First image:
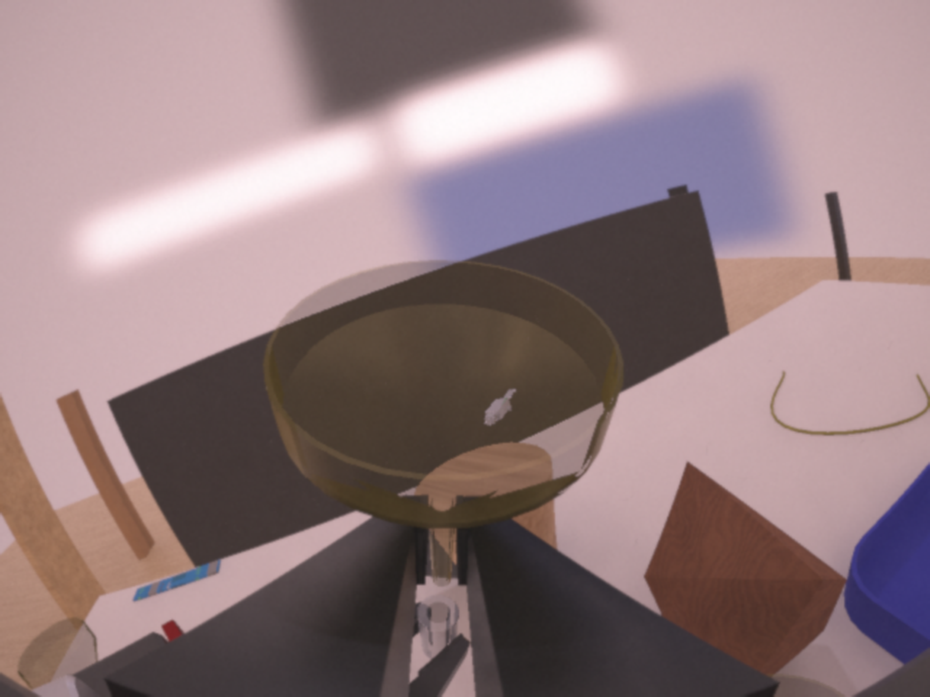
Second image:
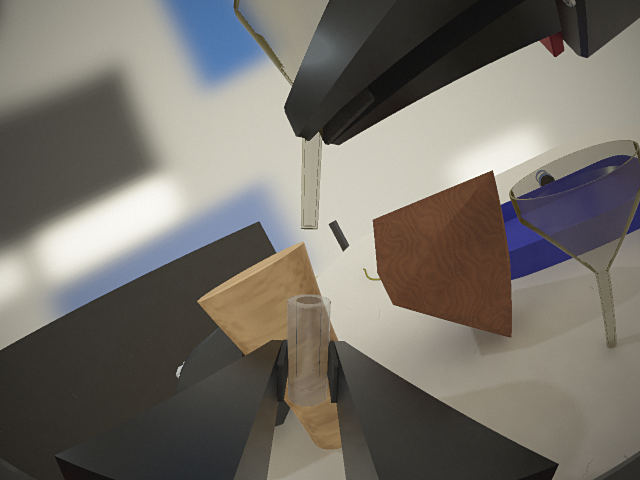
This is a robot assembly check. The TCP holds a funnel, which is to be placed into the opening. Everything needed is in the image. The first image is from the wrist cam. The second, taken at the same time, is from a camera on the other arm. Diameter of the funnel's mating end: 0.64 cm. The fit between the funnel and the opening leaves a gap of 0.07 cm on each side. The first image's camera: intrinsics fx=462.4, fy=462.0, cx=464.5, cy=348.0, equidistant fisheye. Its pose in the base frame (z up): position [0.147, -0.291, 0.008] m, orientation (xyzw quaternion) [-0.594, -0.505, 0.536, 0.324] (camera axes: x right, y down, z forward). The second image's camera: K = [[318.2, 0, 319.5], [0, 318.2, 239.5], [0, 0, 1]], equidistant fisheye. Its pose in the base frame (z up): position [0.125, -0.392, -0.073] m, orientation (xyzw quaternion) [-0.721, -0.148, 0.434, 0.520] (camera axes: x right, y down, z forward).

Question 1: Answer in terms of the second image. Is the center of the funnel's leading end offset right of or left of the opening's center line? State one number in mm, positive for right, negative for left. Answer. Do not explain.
-0.4
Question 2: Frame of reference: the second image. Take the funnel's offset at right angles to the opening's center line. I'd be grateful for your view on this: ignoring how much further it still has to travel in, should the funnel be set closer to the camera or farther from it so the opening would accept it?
closer
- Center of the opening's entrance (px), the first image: [438, 612]
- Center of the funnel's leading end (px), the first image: [441, 579]
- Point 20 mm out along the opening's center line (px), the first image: [438, 586]
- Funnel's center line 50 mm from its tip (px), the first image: [442, 470]
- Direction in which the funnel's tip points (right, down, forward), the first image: [-0.04, 0.81, 0.58]
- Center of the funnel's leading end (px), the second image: [309, 228]
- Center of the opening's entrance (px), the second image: [309, 300]
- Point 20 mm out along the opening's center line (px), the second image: [310, 235]
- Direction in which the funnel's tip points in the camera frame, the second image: [-0.03, 0.99, 0.13]
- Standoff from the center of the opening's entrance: 21.8 mm
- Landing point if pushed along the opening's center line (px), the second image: [307, 298]
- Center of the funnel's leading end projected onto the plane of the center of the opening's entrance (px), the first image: [441, 607]
